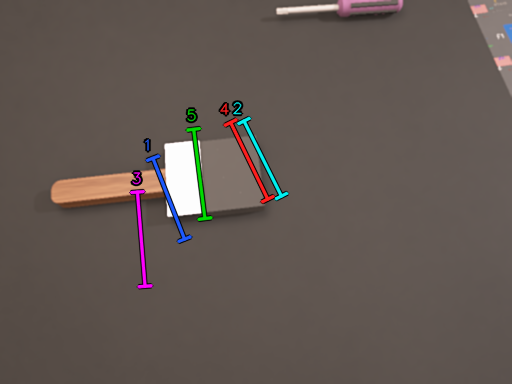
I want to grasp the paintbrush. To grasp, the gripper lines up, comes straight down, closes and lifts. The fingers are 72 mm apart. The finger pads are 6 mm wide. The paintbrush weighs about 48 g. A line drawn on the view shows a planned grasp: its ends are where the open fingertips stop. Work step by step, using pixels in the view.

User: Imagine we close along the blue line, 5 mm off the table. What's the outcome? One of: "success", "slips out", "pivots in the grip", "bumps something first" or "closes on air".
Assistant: Open fingertips: [152, 158] and [184, 239]
Way in: clear.
The fingers overlap it by 8 mm from their tips.
Width at the pads: 40 mm
Once gripped, the pads press on it about 15° from head-on.
Weight: about 48 g
Center of mass: [180, 181], 15 mm horizontally from the middle of where it's gripped
The pads can hold that.
Answer: success
